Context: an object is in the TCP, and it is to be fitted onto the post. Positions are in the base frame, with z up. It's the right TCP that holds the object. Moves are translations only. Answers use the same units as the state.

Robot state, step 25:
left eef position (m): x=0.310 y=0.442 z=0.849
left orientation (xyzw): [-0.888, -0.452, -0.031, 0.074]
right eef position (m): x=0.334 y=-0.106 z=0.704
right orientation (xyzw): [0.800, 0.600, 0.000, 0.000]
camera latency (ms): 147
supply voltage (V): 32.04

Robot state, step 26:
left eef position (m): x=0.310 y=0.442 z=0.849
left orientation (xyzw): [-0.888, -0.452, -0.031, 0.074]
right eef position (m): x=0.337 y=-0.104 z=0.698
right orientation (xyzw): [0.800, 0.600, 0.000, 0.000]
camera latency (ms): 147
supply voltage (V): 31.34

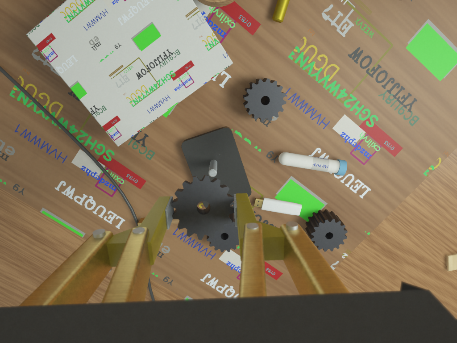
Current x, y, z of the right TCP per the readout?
x=0.337 y=-0.104 z=0.698
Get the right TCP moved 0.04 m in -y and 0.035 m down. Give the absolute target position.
x=0.337 y=-0.144 z=0.663
